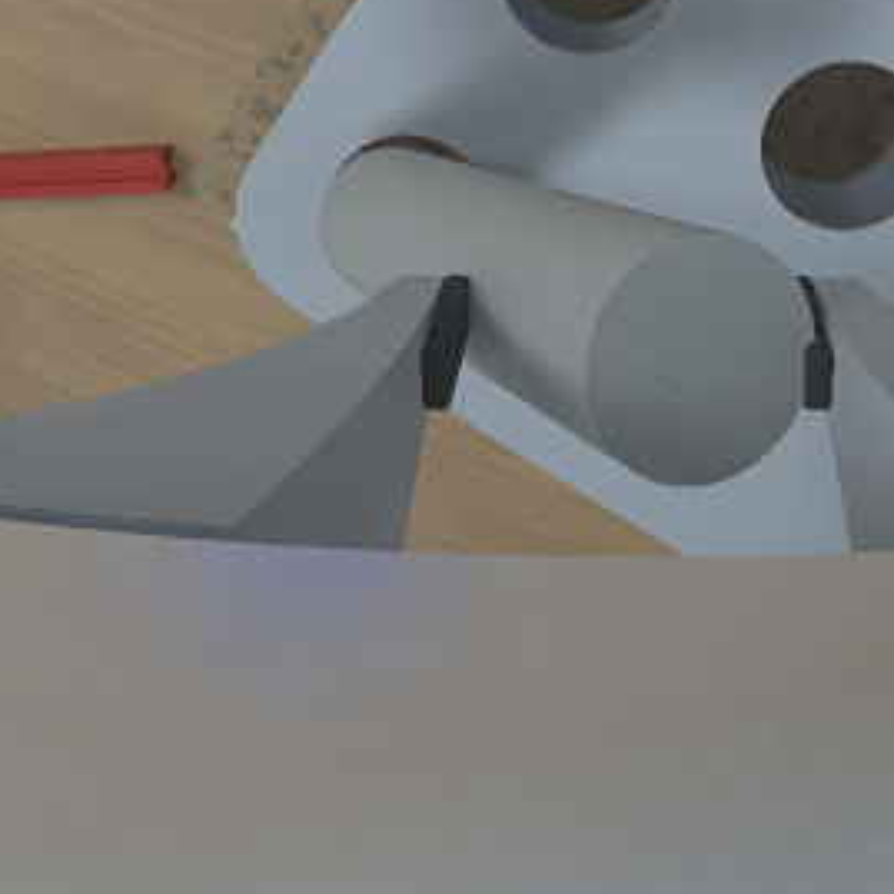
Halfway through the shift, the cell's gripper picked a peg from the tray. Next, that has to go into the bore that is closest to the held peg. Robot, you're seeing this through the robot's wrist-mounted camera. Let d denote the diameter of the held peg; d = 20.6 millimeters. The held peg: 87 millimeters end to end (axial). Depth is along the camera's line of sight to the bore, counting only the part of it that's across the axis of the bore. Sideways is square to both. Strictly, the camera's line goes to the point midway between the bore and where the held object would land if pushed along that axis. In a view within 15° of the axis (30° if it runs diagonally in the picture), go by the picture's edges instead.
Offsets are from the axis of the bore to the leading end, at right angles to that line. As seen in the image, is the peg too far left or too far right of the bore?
Too far left
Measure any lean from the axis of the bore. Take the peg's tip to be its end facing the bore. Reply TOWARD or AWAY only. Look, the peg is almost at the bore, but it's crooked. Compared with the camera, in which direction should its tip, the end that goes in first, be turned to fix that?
TOWARD
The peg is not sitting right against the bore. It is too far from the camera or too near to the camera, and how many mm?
Too near to the camera, by 1 mm.
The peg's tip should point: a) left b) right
b
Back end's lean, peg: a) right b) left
a
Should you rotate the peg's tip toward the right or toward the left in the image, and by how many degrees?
Toward the right, 18°
